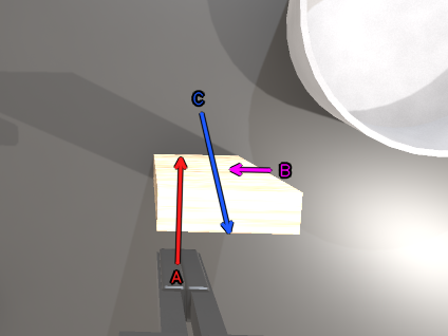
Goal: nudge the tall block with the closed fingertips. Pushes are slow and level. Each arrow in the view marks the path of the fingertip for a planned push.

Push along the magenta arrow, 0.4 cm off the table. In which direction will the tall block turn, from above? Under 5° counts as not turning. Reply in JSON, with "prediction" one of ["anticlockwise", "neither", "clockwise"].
{"prediction": "neither"}

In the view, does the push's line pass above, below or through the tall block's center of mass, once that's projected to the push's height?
Through it

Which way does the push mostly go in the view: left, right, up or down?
left

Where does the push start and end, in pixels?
From (269, 170) to (231, 169)
